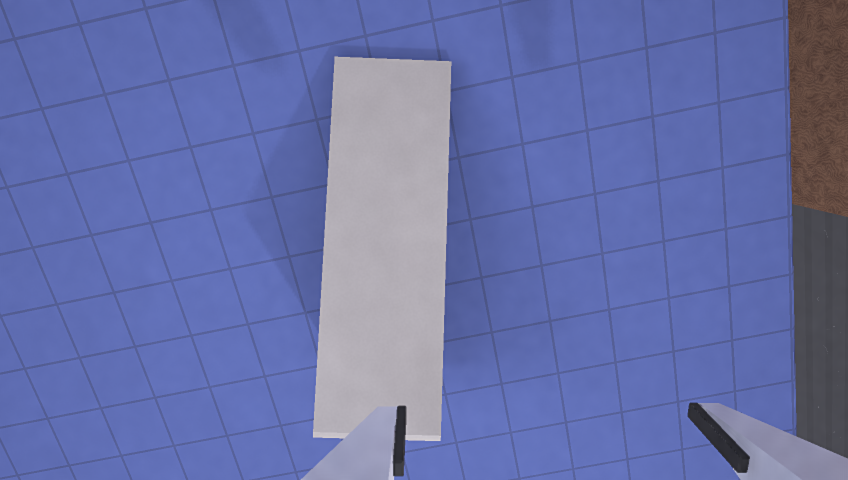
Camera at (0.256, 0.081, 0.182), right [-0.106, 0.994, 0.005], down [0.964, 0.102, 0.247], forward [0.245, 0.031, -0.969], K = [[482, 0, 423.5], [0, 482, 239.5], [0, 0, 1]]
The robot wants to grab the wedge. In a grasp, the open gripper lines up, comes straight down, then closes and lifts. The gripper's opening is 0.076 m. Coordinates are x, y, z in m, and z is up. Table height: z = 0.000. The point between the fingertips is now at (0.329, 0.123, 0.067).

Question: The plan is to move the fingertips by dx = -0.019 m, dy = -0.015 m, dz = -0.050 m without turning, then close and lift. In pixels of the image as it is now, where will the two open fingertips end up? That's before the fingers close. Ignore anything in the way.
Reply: (373, 279) and (584, 277)

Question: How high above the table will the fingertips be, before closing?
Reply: 0.017 m

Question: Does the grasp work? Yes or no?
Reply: No
